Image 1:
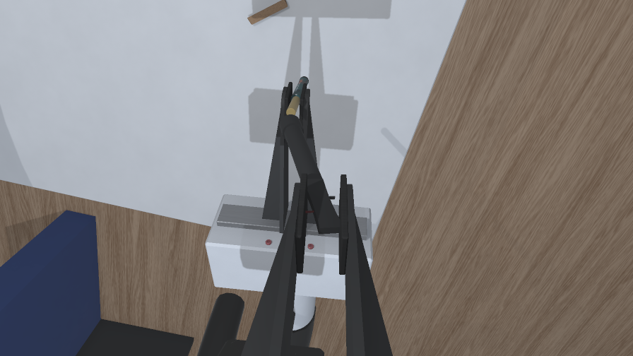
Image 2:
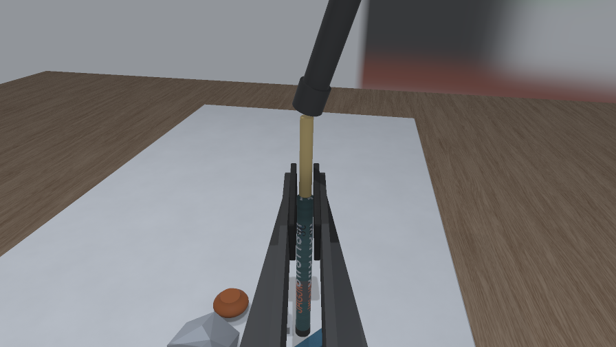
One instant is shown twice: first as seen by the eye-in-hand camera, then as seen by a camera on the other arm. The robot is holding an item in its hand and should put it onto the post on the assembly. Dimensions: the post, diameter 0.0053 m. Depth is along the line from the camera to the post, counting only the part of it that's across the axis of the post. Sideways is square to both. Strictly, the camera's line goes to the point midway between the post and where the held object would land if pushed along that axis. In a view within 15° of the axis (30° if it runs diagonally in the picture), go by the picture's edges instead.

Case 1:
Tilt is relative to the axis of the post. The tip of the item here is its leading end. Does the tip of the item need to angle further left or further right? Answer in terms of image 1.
Further right
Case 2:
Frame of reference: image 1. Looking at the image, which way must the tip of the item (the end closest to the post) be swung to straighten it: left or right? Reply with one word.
right
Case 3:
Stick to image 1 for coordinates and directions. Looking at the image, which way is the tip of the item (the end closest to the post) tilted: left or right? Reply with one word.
left
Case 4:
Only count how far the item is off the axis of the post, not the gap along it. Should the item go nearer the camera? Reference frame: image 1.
Yes
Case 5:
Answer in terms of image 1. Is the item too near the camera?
No
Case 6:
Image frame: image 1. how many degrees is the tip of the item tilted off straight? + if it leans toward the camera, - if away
+6°
